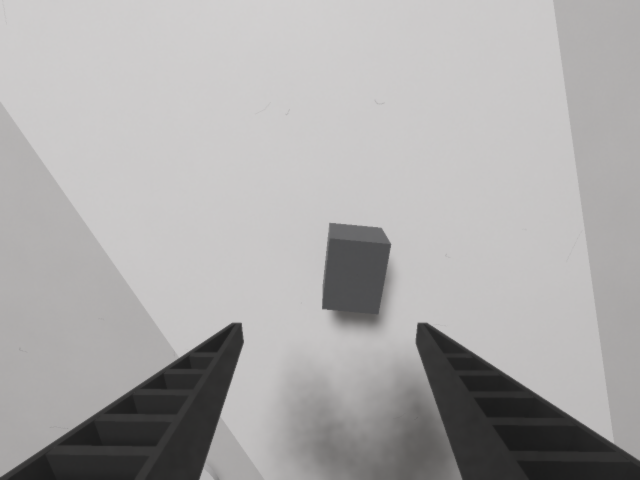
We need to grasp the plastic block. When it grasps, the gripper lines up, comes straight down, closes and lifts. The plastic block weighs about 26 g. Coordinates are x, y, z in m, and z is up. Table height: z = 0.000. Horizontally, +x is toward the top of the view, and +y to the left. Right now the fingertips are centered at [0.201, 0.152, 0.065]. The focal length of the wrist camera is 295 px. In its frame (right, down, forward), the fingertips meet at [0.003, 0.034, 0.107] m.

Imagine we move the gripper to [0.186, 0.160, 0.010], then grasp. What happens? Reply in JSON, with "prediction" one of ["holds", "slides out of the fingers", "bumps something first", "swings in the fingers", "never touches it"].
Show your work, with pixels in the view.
Open fingertips: [257, 292] and [370, 292]
Their height above the table: 0.010 m
Way in: a finger hits the plastic block at [379, 301].
Answer: {"prediction": "bumps something first"}

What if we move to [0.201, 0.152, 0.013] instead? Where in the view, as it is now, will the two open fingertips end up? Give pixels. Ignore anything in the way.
[269, 271] and [388, 271]

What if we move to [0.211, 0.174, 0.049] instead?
[195, 286] and [351, 286]
